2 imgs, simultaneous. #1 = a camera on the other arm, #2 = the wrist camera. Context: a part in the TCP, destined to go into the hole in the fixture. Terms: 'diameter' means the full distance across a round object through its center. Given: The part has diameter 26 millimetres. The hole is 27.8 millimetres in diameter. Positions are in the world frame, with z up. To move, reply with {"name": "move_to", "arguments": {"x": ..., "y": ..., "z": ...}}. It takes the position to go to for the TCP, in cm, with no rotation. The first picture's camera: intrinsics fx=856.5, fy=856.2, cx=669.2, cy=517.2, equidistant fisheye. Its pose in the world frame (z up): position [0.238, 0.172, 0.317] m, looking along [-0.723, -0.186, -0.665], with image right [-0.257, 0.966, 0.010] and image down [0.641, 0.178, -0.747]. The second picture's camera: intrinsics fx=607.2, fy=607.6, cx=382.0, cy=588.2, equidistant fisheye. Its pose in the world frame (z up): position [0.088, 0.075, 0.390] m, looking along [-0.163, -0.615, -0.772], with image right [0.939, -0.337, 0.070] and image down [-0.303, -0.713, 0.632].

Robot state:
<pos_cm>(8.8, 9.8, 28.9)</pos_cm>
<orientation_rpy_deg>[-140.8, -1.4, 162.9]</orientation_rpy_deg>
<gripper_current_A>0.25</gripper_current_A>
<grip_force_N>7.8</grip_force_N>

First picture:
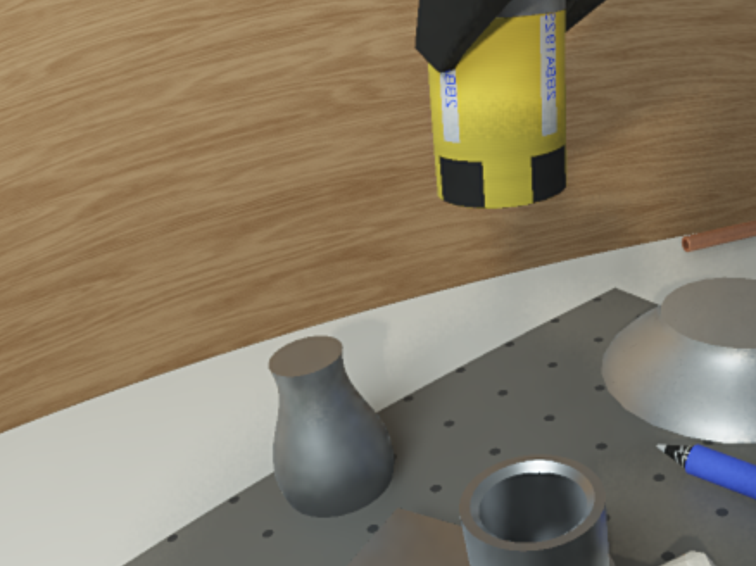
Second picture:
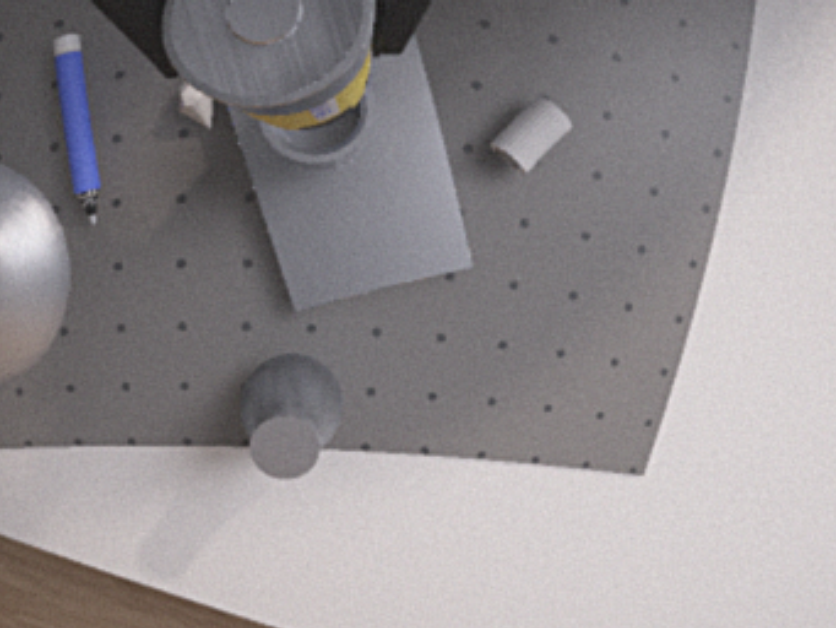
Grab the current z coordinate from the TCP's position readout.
28.9
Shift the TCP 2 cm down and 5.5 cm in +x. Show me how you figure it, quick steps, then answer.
Now at (8.8, 9.8, 28.9)
Move by (5.5, 0.0, -2.0)
x: 8.8 + 5.5 = 14.3
y: 9.8 + 0.0 = 9.8
z: 28.9 - 2.0 = 26.9
So: {"name": "move_to", "arguments": {"x": 14.3, "y": 9.8, "z": 26.9}}
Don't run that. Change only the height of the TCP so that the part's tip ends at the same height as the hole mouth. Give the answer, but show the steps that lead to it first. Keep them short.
Now at (8.8, 9.8, 28.9)
Move by (0.0, 0.0, -8.1)
x: 8.8 + 0.0 = 8.8
y: 9.8 + 0.0 = 9.8
z: 28.9 - 8.1 = 20.8
So: {"name": "move_to", "arguments": {"x": 8.8, "y": 9.8, "z": 20.8}}
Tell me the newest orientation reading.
[-140.8, -1.4, 162.9]
